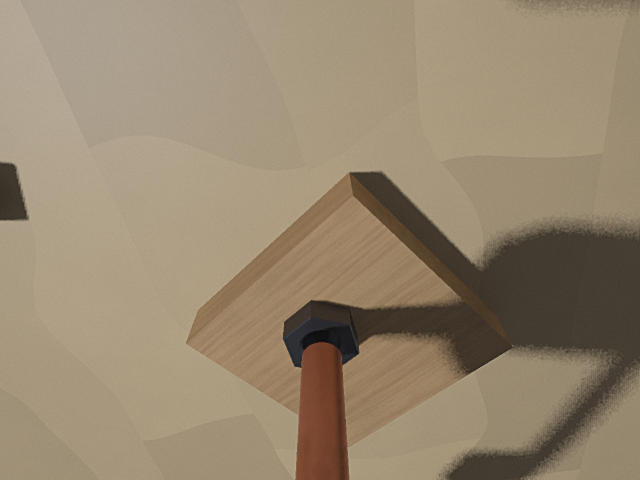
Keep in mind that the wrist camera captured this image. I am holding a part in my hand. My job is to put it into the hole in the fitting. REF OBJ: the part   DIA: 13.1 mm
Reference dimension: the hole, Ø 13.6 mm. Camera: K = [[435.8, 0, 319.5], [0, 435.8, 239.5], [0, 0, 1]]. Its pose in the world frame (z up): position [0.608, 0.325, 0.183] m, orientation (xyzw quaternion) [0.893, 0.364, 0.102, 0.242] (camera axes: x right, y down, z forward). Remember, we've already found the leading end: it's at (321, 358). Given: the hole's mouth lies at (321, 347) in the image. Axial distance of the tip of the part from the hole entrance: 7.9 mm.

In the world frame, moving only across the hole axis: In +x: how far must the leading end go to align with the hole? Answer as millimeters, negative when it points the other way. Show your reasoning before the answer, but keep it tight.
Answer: Move right ≈ 0.0 mm, along [0.71, 0.71, 0.00]
Move away from the camera ≈ 2.9 mm, along [0.71, -0.71, 0.00]
x: 0.0 × 0.71 + 2.9 × 0.71 = 2.1 mm
Answer: 2.1
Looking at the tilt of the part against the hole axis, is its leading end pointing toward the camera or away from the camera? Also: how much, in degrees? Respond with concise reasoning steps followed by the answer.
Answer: Leading end at (321, 358)
30 mm back along its center line: (322, 436)
If it were straight, that would be at (323, 440)
The difference has a component of 4.6 px toward the camera
At about 2.36 px/mm, that's 4.6 / 2.36 = 1.9 mm
Its rear end leans asin(1.9 / 30) = 4° that way, so its leading end points away from the camera
Answer: 4 degrees away
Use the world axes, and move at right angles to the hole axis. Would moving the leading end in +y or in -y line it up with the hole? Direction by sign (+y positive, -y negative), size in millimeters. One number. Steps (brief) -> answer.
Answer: Move right ≈ 0.0 mm, along [0.71, 0.71, 0.00]
Move away from the camera ≈ 2.9 mm, along [0.71, -0.71, 0.00]
y: 0.0 × 0.71 + 2.9 × -0.71 = -2.1 mm
Answer: -2.1
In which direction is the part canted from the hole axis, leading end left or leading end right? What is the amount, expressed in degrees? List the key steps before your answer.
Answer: Leading end at (321, 358)
30 mm back along its center line: (322, 436)
If it were straight, that would be at (323, 440)
The difference has a component of 0.7 px left
At about 3.74 px/mm, that's 0.7 / 3.74 = 0.2 mm
Its rear end leans asin(0.2 / 30) = 0° that way
Answer: 0 degrees
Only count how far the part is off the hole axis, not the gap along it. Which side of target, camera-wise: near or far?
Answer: Near.
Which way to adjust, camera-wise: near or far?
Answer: Far.
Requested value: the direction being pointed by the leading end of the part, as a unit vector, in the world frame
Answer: [0.05, -0.04, -1.00]
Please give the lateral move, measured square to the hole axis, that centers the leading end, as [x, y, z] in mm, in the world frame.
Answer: [2.0, -2.0, 0.0]
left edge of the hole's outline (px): (302, 347)
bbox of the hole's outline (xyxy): [302, 332, 341, 361]
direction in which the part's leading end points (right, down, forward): [0.00, -0.45, 0.89]
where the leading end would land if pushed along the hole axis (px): (321, 340)
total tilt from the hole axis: 4 degrees
